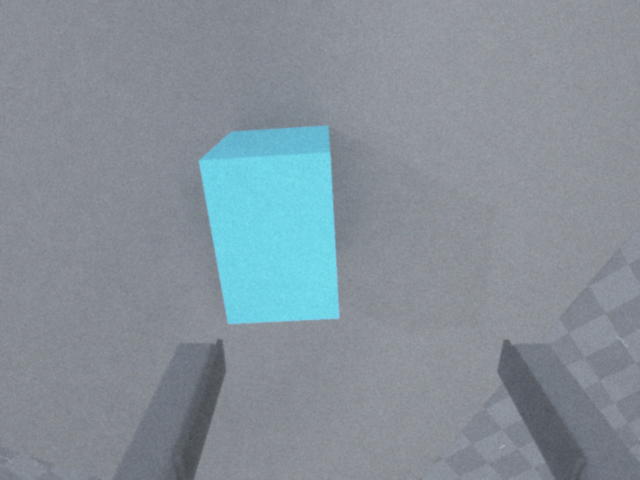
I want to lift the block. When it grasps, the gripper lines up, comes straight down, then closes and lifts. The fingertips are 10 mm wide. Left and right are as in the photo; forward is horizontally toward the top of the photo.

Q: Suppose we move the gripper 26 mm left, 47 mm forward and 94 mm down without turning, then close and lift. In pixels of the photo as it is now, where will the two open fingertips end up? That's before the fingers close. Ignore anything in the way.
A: [198, 114] and [368, 114]

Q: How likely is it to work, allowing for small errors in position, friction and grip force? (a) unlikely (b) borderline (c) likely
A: a

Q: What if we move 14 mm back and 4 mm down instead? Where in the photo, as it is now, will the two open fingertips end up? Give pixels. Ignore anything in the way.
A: [232, 385] and [486, 385]
